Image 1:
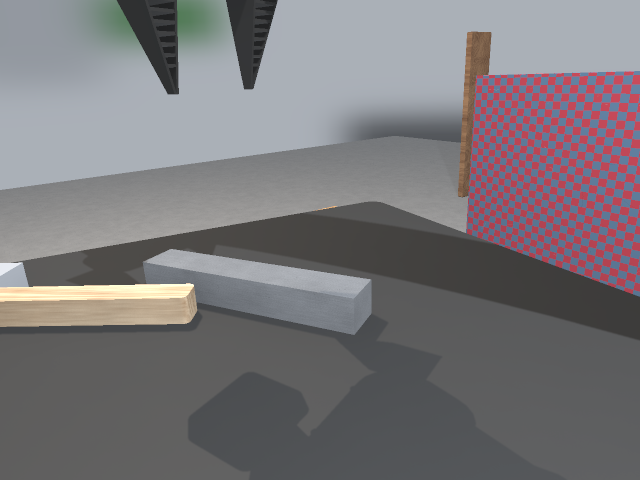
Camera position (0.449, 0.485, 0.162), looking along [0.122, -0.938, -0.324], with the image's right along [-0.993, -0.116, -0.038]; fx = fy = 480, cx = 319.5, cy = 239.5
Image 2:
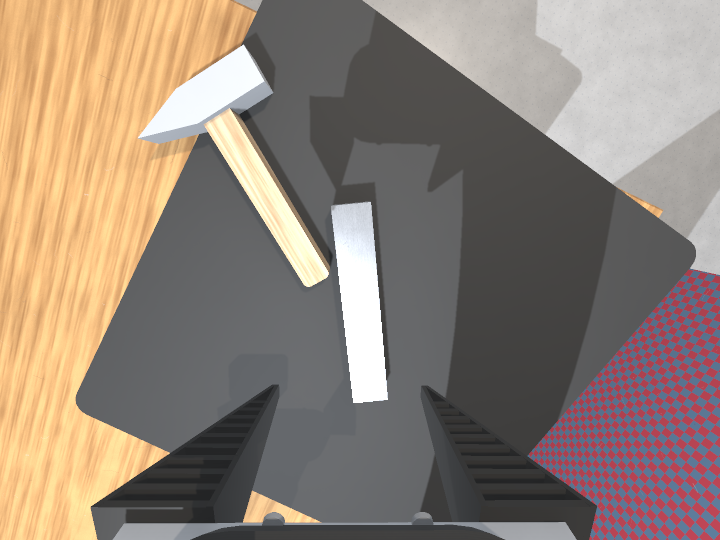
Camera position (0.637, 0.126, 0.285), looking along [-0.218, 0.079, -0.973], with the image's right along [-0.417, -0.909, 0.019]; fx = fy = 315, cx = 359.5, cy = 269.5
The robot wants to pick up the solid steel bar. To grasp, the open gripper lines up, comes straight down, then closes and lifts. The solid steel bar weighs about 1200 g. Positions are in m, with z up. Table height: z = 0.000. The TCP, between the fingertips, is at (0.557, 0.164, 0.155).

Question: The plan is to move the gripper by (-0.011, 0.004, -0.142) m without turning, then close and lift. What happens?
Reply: It's held firmly, and lifts cleanly.
